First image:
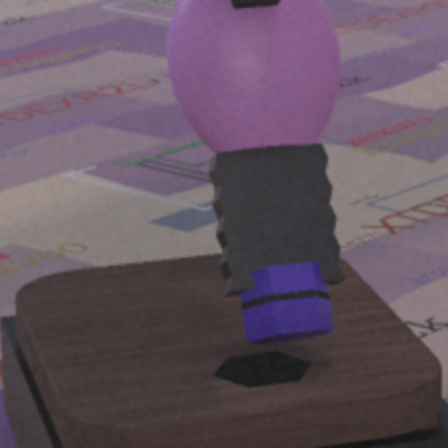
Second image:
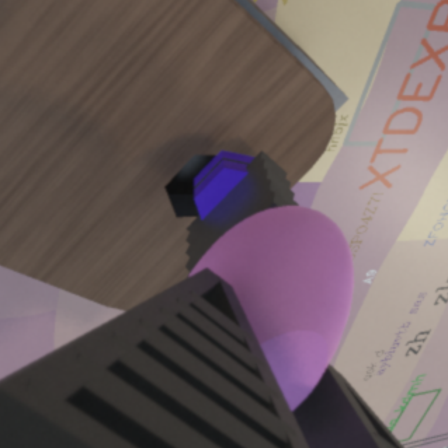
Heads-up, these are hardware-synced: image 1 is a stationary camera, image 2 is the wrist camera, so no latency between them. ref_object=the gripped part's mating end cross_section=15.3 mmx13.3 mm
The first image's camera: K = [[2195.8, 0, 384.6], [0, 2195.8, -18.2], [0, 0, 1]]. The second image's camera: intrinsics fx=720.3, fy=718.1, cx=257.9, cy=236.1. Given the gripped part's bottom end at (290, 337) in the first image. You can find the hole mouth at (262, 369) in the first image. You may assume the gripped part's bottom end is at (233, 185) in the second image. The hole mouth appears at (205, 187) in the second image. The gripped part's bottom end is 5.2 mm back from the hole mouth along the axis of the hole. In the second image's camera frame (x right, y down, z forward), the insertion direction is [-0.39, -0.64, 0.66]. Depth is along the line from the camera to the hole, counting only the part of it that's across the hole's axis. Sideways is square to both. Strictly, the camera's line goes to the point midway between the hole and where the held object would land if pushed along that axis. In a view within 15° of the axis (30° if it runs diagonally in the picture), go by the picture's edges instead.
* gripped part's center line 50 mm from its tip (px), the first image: (253, 53)
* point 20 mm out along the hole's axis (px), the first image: (259, 256)
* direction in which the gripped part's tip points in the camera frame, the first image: [0.14, 0.96, -0.26]
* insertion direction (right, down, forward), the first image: [0.02, 0.98, 0.19]
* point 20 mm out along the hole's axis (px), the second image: (244, 252)
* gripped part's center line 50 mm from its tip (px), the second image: (254, 315)
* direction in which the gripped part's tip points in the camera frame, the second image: [-0.08, -0.40, 0.91]
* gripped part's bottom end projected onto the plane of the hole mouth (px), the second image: (223, 170)
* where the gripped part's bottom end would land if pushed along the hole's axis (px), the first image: (291, 366)
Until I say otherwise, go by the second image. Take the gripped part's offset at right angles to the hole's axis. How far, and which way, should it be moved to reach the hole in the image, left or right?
5 mm left
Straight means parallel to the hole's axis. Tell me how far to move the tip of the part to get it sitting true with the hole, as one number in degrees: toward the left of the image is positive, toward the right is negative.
8°
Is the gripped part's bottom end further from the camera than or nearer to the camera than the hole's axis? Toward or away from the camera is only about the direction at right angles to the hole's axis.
nearer
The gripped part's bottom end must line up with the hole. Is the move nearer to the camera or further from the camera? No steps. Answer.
further
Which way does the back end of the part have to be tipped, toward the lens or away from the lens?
Away from the lens
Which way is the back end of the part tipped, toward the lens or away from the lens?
Toward the lens
